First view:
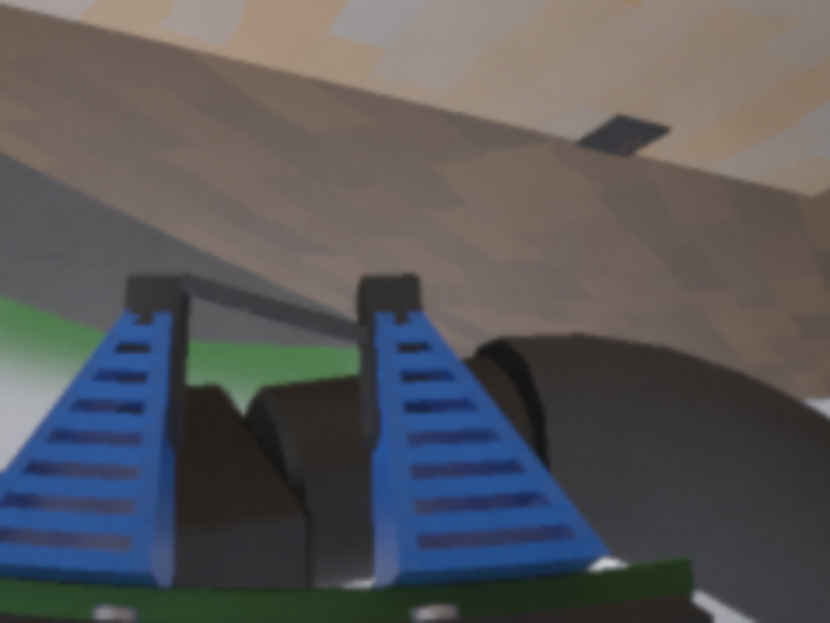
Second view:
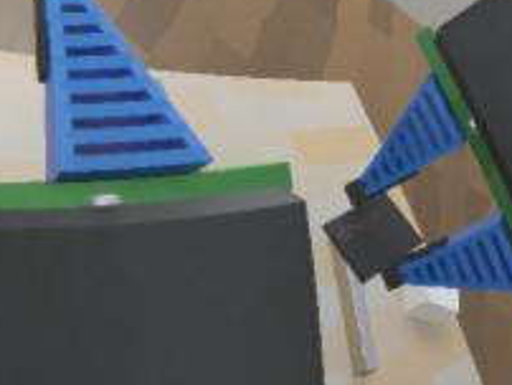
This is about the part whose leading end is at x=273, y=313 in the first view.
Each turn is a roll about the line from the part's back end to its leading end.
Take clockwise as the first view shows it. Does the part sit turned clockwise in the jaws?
yes

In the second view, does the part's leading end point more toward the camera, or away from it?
toward

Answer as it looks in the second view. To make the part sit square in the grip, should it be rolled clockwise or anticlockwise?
clockwise

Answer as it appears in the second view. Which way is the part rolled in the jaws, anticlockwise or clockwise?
anticlockwise
